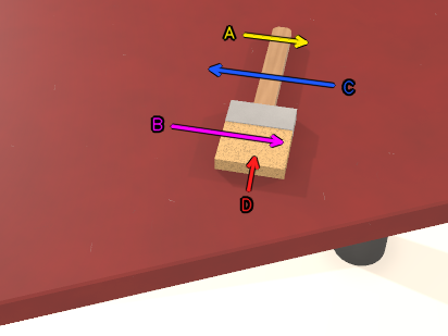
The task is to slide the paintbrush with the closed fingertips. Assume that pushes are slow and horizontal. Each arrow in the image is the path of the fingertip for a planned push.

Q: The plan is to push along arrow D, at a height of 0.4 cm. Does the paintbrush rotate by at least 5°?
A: No
